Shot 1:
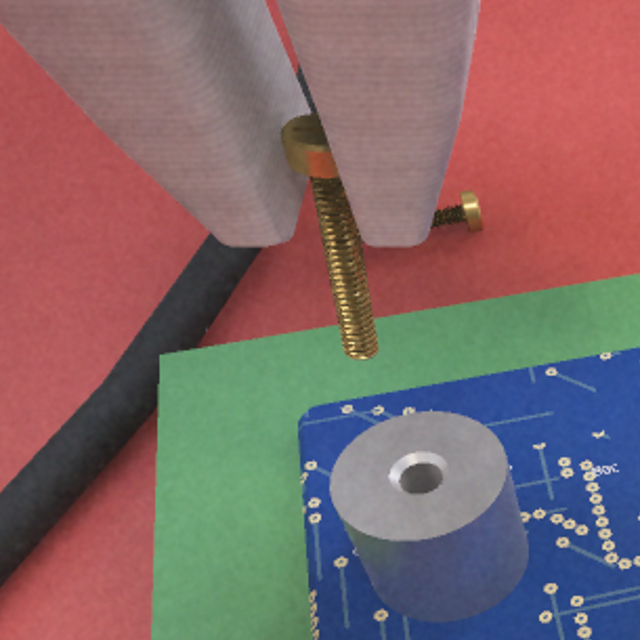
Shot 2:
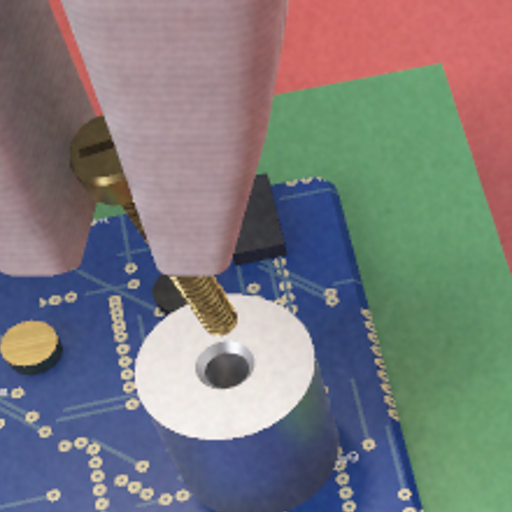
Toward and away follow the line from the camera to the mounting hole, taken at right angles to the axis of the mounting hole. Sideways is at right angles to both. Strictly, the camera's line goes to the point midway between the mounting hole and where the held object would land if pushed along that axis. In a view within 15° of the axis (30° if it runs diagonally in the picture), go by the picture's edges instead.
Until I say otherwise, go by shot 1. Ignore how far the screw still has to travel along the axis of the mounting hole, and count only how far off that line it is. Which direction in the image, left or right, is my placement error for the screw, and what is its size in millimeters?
Left, 1.0 mm

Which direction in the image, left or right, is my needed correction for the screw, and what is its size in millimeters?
Right, 1.0 mm

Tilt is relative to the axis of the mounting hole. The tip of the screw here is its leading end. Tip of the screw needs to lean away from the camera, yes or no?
Yes

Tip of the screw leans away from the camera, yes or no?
No

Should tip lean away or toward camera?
away

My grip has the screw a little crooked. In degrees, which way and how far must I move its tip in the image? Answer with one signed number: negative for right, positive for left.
-9°

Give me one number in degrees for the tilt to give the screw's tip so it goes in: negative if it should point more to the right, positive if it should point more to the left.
-9°

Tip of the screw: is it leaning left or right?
Left.

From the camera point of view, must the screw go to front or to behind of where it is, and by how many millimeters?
To front, 5.3 mm

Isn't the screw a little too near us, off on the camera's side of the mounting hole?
No
